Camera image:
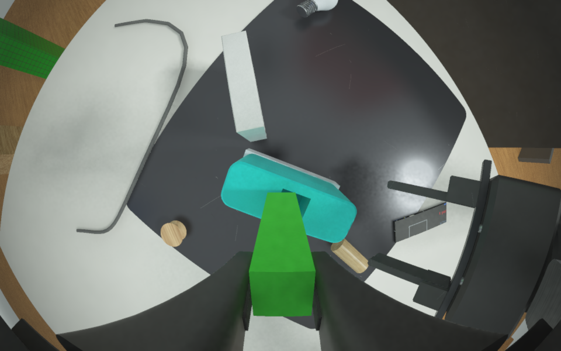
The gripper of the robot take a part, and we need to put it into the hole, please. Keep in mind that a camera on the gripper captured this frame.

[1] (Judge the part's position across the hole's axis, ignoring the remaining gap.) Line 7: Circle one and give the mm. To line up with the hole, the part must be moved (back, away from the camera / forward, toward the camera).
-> Back, away from the camera, 3.1 mm
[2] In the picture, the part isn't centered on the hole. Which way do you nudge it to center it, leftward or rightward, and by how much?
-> Rightward, 5.6 mm
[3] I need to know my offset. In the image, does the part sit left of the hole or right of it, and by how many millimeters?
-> Left of it, 5.6 mm
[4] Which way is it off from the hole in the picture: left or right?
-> Left
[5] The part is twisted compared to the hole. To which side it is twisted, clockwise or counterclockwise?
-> Counterclockwise
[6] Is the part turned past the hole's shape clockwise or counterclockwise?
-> counterclockwise
